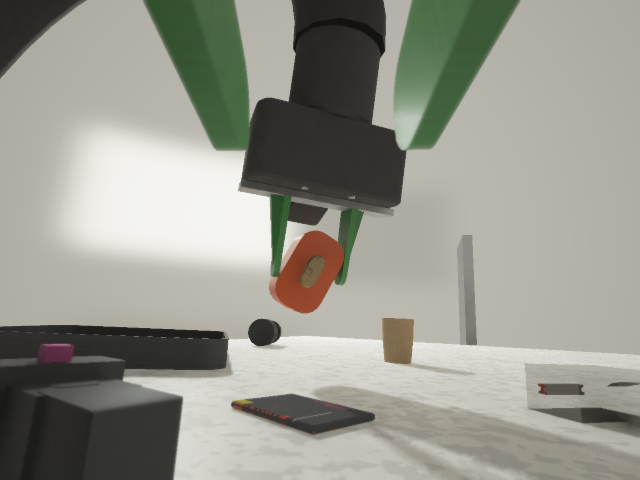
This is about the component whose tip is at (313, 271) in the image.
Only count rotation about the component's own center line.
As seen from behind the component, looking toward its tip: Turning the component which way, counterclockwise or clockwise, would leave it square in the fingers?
clockwise

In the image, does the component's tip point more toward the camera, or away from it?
toward
